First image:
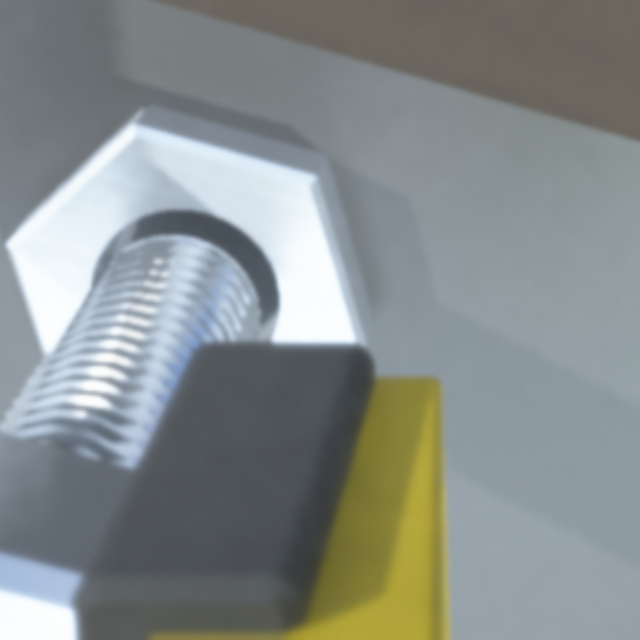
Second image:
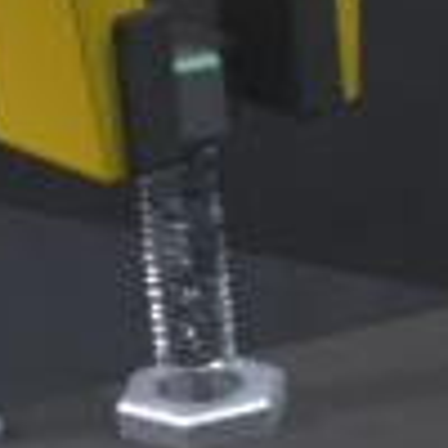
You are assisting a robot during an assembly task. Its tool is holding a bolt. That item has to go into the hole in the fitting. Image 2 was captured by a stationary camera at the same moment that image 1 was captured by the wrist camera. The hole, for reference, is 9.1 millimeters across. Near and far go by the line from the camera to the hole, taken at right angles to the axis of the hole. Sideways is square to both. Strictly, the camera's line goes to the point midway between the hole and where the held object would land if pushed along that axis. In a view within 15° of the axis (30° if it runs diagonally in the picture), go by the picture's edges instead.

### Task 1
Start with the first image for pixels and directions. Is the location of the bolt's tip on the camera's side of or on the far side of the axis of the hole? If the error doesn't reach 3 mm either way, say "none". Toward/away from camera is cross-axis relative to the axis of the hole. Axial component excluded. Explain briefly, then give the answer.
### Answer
The first image: leading end at (176, 311), hole at (185, 298)
The second image: leading end at (196, 359), hole at (200, 385)
Let g be the gap along the axis, d the offset away from the first image's camera, and s the offset to the right in the first image
s ≈ -0.1 mm
In the first image it looks 0.7 mm out along the axis: 0.44 g + 0.9 d = 0.7
In the second image it looks 2.6 mm out along the axis: 0.92 g - 0.38 d + 0.04 s = 2.6
Solving: g = 2.6 mm, d = -0.5 mm
Final answer: none

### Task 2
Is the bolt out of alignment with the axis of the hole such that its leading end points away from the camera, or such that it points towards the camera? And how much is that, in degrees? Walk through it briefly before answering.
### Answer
Leading end at (176, 311)
20 mm back along its center line: (60, 526)
If it were straight, that would be at (60, 526)
The difference has a component of 0.0 px towards the camera
At about 23.84 px/mm, that's 0.0 / 23.84 = 0.0 mm
Its back end leans asin(0.0 / 20) = 0° that way
Final answer: 0 degrees
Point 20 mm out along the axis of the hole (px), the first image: (75, 503)
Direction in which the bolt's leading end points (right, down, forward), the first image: [0.00, -0.28, 0.96]
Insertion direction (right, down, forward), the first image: [0.00, -0.28, 0.96]
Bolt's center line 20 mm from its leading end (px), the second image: (177, 172)
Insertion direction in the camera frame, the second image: [0.06, 0.92, 0.38]
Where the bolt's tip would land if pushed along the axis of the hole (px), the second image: (199, 384)
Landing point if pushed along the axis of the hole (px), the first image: (189, 289)

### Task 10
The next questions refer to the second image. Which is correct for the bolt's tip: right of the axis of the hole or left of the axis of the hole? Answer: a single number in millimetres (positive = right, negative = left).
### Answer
-0.1
